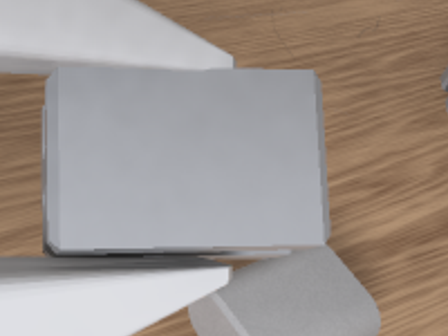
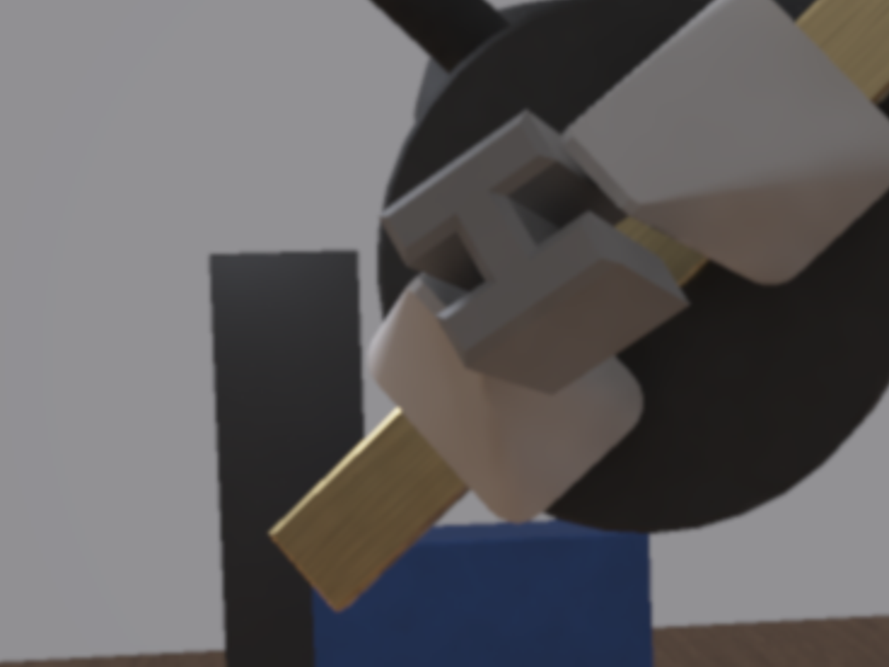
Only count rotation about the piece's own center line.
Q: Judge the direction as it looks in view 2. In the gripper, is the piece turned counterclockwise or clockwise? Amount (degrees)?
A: 9.6° clockwise
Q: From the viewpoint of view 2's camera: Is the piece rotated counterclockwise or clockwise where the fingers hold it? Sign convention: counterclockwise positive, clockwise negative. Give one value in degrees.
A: -9.6
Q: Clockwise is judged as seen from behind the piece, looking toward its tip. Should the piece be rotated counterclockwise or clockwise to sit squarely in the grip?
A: Clockwise
